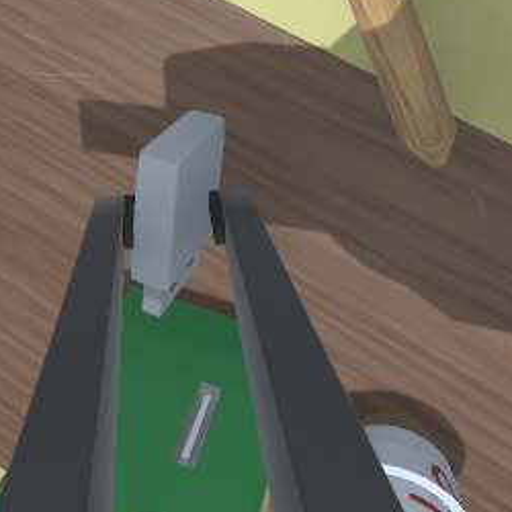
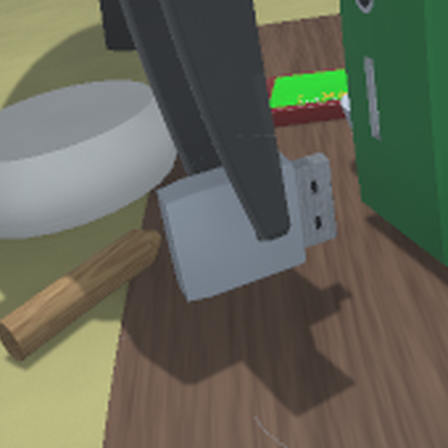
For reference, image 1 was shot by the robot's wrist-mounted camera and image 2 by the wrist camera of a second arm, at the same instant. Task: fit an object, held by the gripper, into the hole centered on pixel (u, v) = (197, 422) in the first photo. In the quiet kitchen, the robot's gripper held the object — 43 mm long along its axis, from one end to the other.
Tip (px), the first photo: (171, 286)
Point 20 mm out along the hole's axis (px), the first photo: (206, 357)
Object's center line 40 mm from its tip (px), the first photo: (184, 145)
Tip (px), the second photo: (329, 195)
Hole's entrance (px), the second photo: (372, 98)
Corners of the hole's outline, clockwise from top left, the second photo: (364, 55), (372, 59), (380, 141), (372, 135)
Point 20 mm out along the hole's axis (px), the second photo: (305, 117)
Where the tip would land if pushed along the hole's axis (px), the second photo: (402, 171)
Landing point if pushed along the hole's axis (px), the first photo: (165, 352)

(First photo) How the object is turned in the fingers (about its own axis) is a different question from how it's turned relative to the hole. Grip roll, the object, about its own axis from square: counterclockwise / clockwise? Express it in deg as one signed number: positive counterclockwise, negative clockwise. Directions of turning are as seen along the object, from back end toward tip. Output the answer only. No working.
-28

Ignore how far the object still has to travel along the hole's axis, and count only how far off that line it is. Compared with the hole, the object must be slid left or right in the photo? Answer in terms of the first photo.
Right

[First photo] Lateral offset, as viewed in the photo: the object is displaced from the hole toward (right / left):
Left

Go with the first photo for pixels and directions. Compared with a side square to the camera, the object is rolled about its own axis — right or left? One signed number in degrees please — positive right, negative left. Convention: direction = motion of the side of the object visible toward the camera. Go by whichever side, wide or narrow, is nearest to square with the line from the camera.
-22

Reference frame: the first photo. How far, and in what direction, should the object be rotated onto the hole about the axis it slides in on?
6 degrees counterclockwise

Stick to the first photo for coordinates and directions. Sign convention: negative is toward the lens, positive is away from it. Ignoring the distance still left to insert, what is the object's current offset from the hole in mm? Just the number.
20

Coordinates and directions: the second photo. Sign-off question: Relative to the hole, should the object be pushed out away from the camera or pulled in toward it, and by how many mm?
Out away from the camera, 7 mm

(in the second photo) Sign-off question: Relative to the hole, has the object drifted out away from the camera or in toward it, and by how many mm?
In toward the camera, 7 mm
